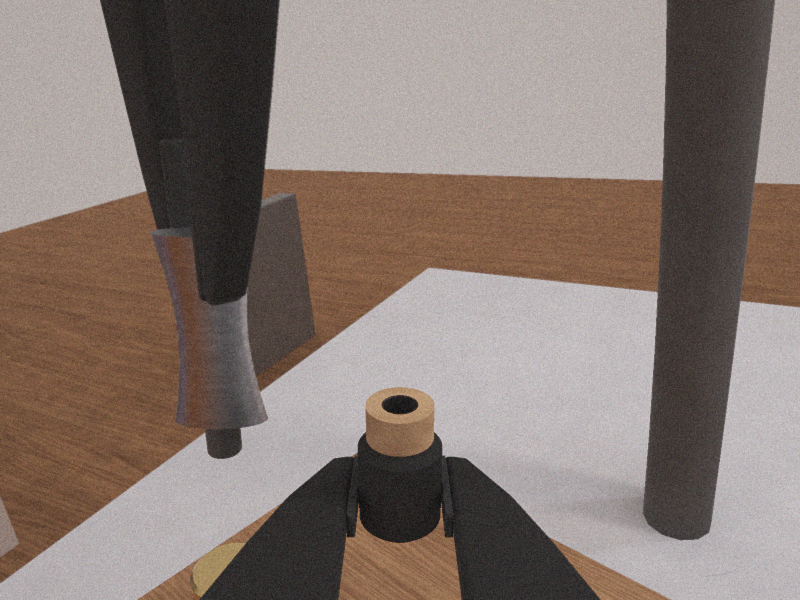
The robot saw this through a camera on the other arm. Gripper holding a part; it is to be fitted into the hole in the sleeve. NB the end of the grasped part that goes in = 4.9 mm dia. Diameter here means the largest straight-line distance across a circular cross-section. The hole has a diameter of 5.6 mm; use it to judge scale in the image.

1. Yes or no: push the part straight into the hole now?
No. Move the part 27.0 mm right and 8.9 mm to the far side. Then guide it straight in.

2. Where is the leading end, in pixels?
[225, 449]

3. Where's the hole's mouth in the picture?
[400, 404]

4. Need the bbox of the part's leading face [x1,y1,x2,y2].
[207, 440, 242, 459]

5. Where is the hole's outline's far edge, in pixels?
[397, 395]

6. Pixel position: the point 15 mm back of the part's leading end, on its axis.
[215, 355]

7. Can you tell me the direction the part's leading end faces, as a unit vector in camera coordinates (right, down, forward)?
[0.00, 0.94, 0.34]

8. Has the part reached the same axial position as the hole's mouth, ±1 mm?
Yes

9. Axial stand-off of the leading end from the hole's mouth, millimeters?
0.2 mm

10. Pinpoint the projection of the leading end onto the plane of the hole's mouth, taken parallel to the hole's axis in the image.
[225, 451]

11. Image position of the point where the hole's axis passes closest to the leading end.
[400, 403]
